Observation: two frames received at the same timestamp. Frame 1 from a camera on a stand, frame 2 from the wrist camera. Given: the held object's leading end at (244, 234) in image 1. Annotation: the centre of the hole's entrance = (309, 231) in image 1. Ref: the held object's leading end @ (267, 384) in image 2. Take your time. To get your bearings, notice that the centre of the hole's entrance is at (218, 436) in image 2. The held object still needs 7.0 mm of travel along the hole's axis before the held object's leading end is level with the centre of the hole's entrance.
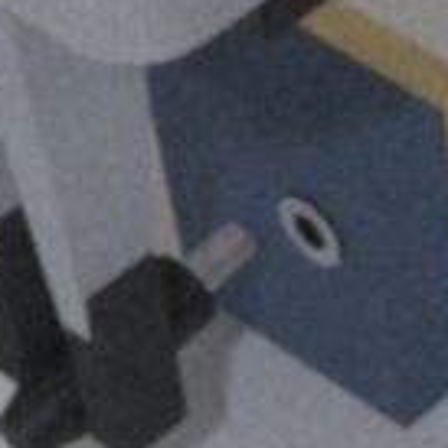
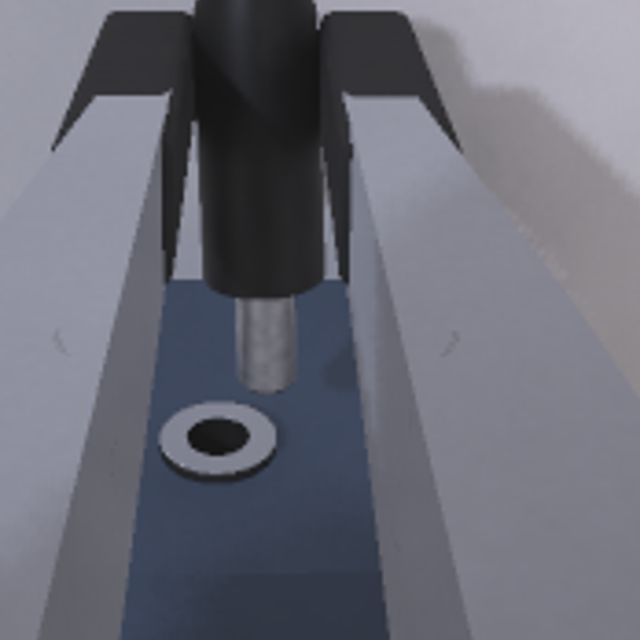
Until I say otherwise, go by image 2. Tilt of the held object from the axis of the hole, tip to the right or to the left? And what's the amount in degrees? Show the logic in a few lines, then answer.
Tip at (267, 384)
30 mm back along its center line: (256, 72)
If it were straight, that would be at (269, 80)
The difference has a component of 12.6 px to the left
At about 11.38 px/mm, that's 12.6 / 11.38 = 1.1 mm
Its rear end leans asin(1.1 / 30) = 2° that way, so its tip points to the right
=> 2° right

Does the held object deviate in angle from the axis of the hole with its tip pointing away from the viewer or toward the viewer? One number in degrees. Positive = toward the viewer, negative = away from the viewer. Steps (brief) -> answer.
If it were straight, the held object would be seen about 57° from end-on
It's seen about 62° from end-on
Its rear end leans 62 - 57 = 5° away from the viewer, so its tip points toward the viewer
=> 5

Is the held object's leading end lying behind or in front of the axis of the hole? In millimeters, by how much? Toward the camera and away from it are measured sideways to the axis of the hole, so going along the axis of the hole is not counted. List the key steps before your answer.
Image 2: tip at (267, 384), hole at (218, 436)
Image 1: tip at (244, 234), hole at (309, 231)
Let g be the gap along the axis, d the offset away from image 2's camera, and s the offset to the right in image 2
s ≈ 4.7 mm
In image 2 it looks 4.5 mm out along the axis: 0.82 g + 0.58 d - 0.01 s = 4.5
In image 1 it looks -5.0 mm across the axis (down is positive): 0.63 d - 0.78 s = -5.0
Solving: g = 7.0 mm, d = -2.1 mm
=> 2.1 mm in front
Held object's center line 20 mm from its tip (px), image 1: (138, 330)
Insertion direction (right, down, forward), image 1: [0.64, -0.55, 0.53]
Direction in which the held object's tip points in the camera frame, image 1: [0.61, -0.62, 0.49]
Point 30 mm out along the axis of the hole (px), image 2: (216, 146)
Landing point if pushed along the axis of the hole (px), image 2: (267, 450)
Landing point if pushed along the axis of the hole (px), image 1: (282, 205)

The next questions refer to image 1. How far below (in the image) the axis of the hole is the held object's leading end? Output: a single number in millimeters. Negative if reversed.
-5.0

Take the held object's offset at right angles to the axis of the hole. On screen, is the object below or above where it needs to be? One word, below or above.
above
